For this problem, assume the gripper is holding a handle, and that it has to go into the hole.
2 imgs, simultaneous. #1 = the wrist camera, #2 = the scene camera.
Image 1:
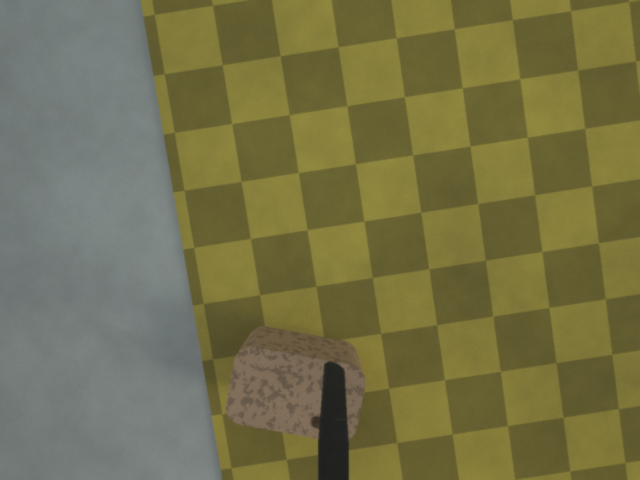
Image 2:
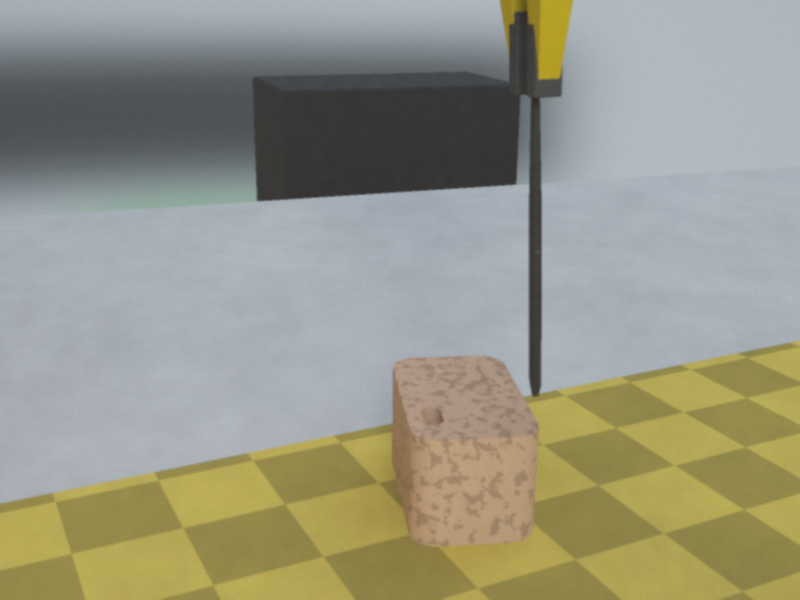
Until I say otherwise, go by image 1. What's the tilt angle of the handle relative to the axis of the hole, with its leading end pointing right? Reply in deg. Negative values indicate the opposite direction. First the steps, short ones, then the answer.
Leading end at (334, 365)
50 mm back along its center line: (333, 425)
If it were straight, that would be at (340, 421)
The difference has a component of 7.1 px left
At about 2.83 px/mm, that's 7.1 / 2.83 = 2.5 mm
Its rear end leans asin(2.5 / 50) = 3° that way, so its leading end points right
Final answer: 3
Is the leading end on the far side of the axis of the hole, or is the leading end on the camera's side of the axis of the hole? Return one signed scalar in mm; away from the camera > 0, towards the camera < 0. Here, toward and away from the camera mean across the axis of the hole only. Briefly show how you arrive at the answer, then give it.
Image 1: leading end at (334, 365), hole at (322, 423)
Image 2: leading end at (535, 393), hole at (432, 415)
Let g be the gap along the axis, d the offset away from image 1's camera, and s the offset to the right in image 1
s ≈ 7.6 mm
In image 1 it looks -25.6 mm out along the axis: 0.5 g + 0.87 d - 0.03 s = -25.6
In image 2 it looks 8.1 mm out along the axis: 0.91 g - 0.16 d - 0.39 s = 8.1
Solving: g = 6.4 mm, d = -32.8 mm
Final answer: -32.8
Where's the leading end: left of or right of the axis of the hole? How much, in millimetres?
7.6 mm right
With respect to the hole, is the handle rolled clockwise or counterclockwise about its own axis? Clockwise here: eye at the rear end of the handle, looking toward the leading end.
clockwise
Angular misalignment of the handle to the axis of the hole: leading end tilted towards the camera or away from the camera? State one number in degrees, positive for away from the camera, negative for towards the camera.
-2
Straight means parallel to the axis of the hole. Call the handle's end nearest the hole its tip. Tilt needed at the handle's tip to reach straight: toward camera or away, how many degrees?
Away, 2°
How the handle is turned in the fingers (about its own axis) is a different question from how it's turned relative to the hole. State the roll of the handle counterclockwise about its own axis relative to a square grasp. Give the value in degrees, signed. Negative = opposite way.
-21
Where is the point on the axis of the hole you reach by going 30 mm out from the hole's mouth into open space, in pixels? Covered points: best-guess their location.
(323, 462)
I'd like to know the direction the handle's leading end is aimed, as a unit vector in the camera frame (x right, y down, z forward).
[0.04, -0.07, 1.00]
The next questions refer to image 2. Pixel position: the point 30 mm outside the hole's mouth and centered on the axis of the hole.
(434, 328)
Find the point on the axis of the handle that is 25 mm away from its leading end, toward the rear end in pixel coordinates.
(535, 320)
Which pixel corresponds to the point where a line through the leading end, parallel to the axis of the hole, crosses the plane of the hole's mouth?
(534, 410)
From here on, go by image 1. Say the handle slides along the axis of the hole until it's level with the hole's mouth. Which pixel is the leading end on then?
(333, 360)
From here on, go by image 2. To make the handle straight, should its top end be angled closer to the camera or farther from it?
It should be angled closer to the camera.
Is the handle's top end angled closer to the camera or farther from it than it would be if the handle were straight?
It's angled farther from the camera.
